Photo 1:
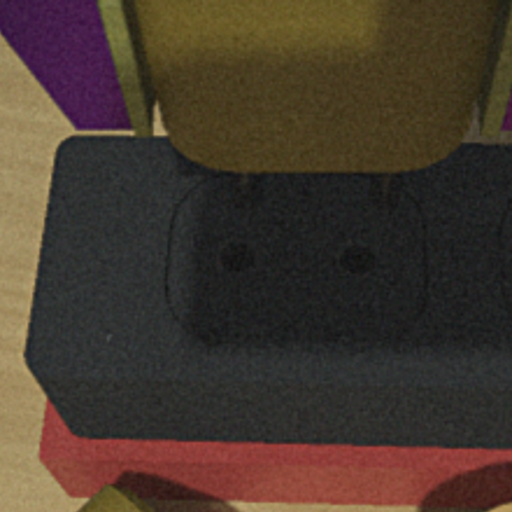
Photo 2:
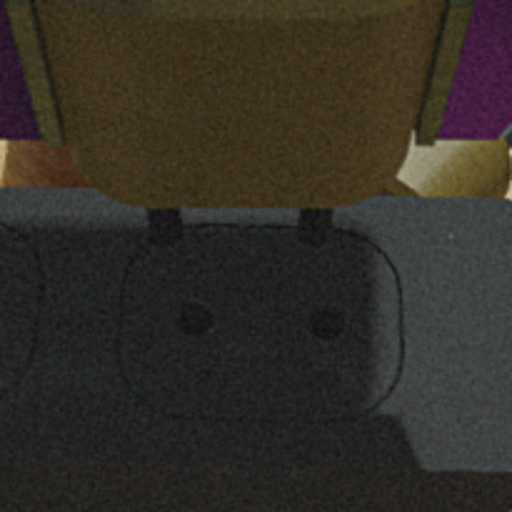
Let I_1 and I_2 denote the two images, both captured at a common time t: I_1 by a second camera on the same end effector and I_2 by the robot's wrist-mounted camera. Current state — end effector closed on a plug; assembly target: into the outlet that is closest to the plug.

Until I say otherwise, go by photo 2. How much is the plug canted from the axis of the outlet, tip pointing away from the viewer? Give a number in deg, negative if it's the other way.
0
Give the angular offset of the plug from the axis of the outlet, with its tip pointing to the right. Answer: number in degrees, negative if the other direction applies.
0
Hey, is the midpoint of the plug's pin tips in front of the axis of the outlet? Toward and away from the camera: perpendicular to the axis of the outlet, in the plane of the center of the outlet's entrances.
No
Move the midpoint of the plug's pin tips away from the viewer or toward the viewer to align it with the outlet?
Toward
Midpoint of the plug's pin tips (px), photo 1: (316, 200)
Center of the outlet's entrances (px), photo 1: (297, 256)
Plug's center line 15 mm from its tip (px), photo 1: (316, 109)
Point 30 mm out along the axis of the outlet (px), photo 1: (291, 92)
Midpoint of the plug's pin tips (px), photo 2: (239, 235)
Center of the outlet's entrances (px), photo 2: (260, 319)
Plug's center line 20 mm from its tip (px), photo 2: (239, 101)
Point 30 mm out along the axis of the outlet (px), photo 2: (267, 153)
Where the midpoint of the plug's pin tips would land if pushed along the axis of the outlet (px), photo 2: (239, 306)
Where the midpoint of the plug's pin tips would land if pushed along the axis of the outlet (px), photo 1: (316, 268)
